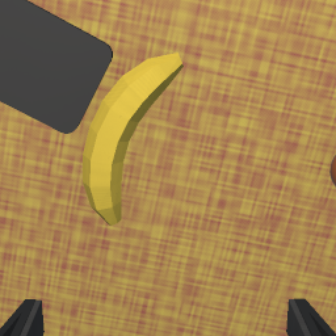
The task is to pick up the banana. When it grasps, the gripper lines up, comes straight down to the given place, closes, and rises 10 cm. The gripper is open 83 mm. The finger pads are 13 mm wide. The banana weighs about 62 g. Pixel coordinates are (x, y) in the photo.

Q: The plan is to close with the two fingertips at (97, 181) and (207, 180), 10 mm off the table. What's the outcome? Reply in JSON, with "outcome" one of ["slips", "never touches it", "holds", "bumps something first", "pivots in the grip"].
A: {"outcome": "bumps something first"}
